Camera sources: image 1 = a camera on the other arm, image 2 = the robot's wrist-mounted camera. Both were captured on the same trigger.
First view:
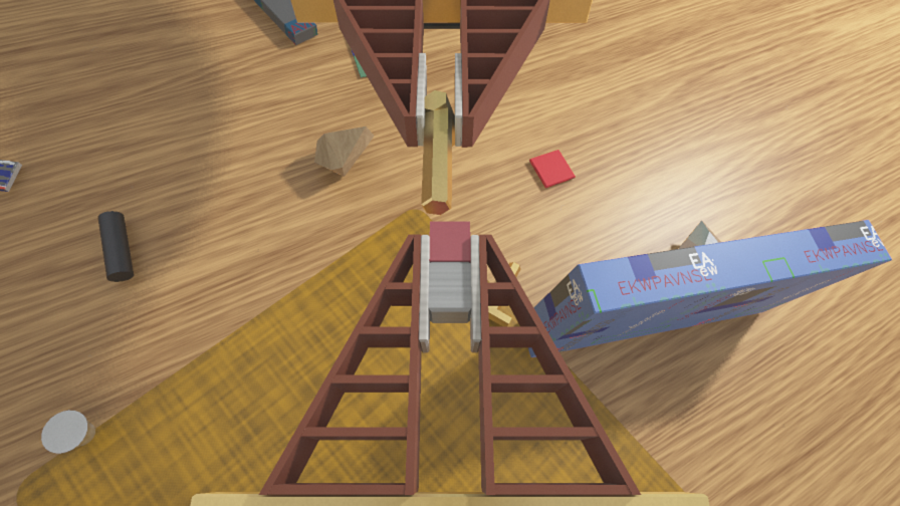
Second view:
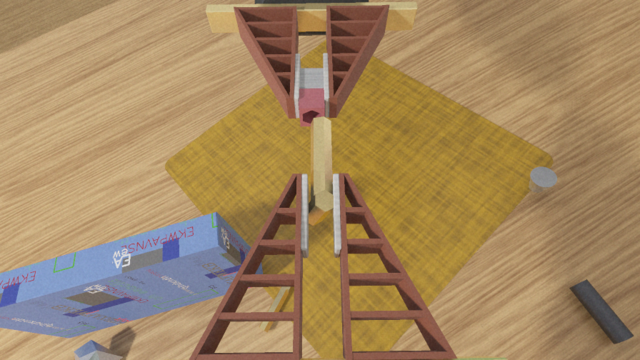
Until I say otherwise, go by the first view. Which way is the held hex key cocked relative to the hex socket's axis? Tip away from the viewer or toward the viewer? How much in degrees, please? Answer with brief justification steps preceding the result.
Tip at [436, 207]
30 mm back along its center line: [438, 124]
If it were straight, that would be at [437, 117]
The difference has a component of 7.0 px away from the viewer
At about 2.2 px/mm, that's 7.0 / 2.2 = 3.2 mm
Its tail end leans asin(3.2 / 30) = 6° that way, so its tip points toward the viewer
So: 6 degrees toward
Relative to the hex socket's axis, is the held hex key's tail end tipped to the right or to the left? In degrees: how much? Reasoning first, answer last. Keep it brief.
Tip at [436, 207]
30 mm back along its center line: [438, 124]
If it were straight, that would be at [437, 117]
The difference has a component of 0.4 px to the right
At about 3.4 px/mm, that's 0.4 / 3.4 = 0.1 mm
Its tail end leans asin(0.1 / 30) = 0° that way
So: 0 degrees
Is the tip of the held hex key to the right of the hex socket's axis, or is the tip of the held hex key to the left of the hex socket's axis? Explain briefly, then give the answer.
Tip at [436, 207], hex socket at [450, 231]
Gap along the axis ≈ 5.2 mm
Pushed straight in, it lands at [436, 225]
Its miss has a component of 13.7 px to the left
Scale that way ≈ 3.76 px/mm
Offset = 13.7 / 3.76 = 3.6 mm
So: Left
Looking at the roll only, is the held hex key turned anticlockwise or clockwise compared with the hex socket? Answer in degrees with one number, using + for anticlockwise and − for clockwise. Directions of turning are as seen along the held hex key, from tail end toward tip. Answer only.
-17
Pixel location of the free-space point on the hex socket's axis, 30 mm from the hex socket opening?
[450, 139]
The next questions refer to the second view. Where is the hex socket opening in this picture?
[312, 117]
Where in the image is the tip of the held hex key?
[320, 121]
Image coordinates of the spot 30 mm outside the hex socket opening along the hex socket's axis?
[312, 178]
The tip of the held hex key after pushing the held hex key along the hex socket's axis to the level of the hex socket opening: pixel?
[320, 111]
